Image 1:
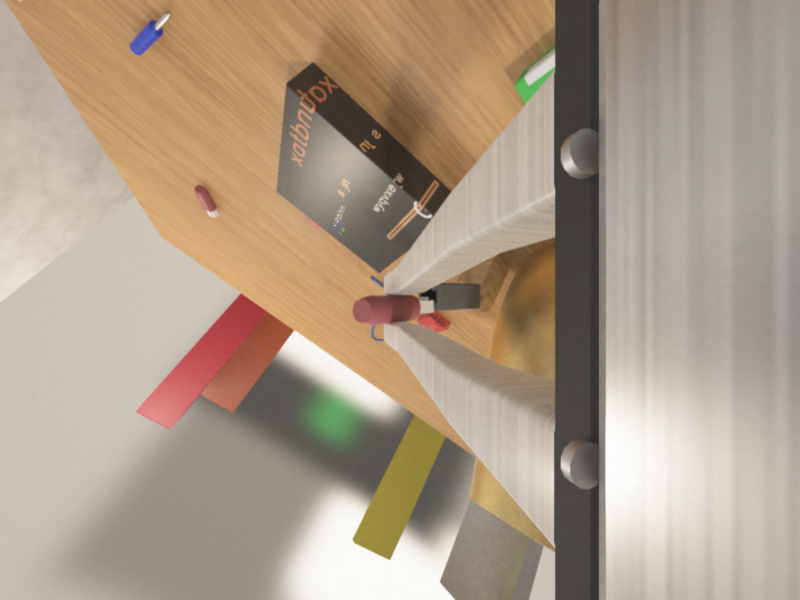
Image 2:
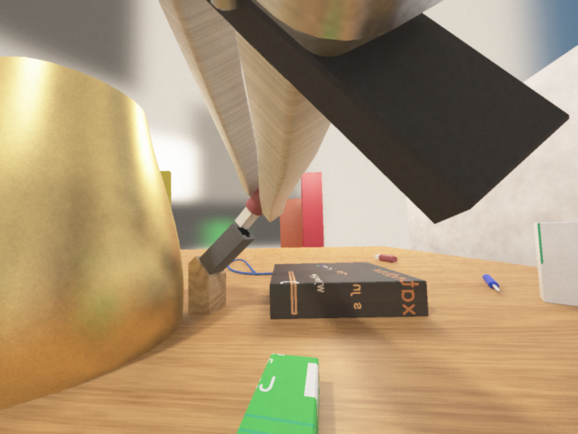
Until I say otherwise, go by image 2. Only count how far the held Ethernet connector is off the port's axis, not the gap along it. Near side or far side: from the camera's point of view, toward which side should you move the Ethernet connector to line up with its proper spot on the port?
Near side

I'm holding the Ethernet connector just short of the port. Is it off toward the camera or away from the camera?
It's off away from the camera.

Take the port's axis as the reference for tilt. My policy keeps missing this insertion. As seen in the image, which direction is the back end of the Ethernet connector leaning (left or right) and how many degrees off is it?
Left, 3 degrees

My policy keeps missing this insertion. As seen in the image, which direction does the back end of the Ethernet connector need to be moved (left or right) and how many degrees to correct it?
Right, 3 degrees

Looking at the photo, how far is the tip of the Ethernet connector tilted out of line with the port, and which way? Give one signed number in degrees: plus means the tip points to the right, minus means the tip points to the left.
3°

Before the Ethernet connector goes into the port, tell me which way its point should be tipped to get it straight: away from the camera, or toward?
Toward

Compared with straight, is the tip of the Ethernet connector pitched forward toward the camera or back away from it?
The tip is pitched back away from the camera.

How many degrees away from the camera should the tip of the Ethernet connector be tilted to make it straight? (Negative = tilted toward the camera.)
-8°

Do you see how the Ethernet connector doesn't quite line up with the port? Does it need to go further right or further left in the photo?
It needs to go further right.
